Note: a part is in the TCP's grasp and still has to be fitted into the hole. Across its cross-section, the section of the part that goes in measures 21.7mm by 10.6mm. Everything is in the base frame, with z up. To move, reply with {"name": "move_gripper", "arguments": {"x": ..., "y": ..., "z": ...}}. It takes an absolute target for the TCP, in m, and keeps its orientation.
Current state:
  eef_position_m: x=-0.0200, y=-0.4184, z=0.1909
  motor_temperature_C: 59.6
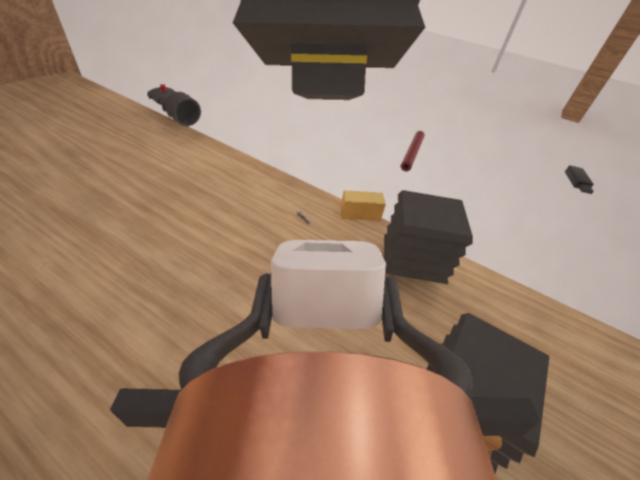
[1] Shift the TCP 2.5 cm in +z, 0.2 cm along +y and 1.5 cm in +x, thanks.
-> {"name": "move_gripper", "arguments": {"x": -0.0050, "y": -0.4164, "z": 0.2159}}
